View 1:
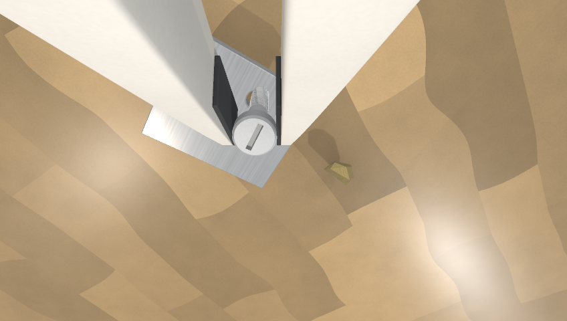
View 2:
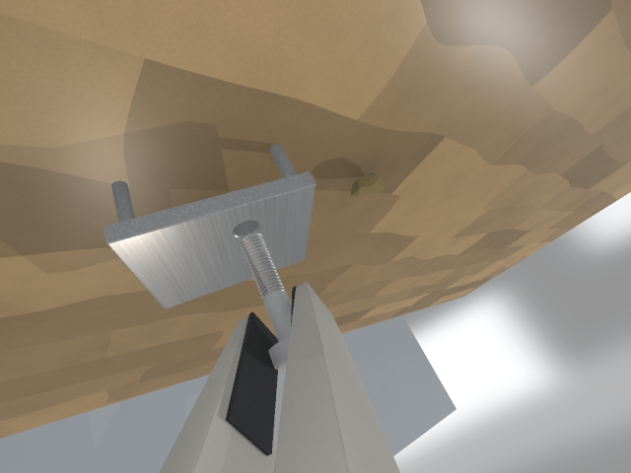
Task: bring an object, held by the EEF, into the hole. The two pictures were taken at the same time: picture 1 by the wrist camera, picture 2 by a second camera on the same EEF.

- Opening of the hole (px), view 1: (255, 100)
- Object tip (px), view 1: (260, 94)
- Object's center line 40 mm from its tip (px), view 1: (255, 132)
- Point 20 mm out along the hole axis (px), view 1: (253, 116)
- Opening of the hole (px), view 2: (246, 229)
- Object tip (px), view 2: (251, 239)
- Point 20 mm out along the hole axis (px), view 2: (264, 274)
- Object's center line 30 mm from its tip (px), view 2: (282, 317)
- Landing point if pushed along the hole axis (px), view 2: (243, 219)
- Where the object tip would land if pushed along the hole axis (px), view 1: (261, 88)

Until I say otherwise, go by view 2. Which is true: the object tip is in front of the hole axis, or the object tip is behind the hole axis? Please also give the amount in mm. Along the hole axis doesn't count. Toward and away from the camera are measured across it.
In front, 7 mm

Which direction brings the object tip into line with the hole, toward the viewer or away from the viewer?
Away
